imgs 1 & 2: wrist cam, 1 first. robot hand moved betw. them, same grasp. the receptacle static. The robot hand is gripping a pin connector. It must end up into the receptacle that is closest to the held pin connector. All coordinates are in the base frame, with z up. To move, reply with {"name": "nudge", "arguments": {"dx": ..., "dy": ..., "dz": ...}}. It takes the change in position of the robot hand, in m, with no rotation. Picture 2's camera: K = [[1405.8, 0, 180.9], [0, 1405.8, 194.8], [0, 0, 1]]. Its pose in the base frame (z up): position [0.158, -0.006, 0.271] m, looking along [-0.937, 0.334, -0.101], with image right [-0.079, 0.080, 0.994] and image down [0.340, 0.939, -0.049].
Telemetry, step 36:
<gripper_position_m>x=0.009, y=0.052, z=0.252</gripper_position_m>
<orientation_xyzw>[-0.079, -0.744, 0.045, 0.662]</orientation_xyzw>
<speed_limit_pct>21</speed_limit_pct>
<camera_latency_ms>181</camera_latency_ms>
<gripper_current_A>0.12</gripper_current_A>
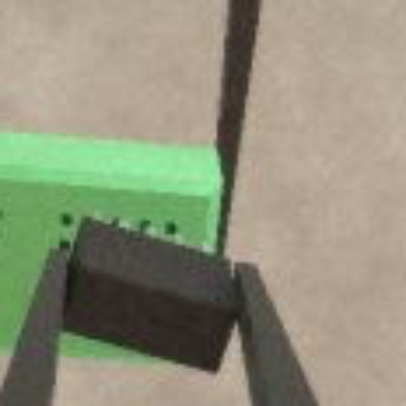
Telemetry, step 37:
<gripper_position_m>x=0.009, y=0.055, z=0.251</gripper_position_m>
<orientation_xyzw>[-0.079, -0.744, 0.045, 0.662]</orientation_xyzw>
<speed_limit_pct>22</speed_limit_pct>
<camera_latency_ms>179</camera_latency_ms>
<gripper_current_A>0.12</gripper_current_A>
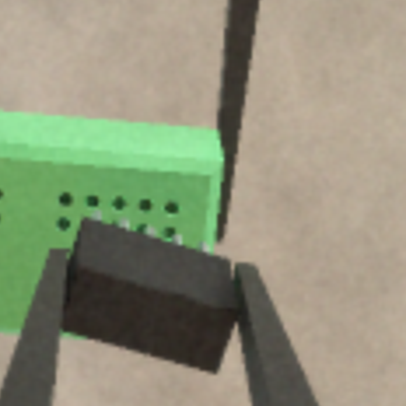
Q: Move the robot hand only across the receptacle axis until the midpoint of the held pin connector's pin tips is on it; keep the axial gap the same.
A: {"name": "nudge", "arguments": {"dx": 0.000, "dy": -0.001, "dz": -0.004}}
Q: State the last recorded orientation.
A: [-0.079, -0.744, 0.045, 0.662]
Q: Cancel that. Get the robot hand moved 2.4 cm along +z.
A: {"name": "nudge", "arguments": {"dx": 0.000, "dy": 0.000, "dz": 0.024}}
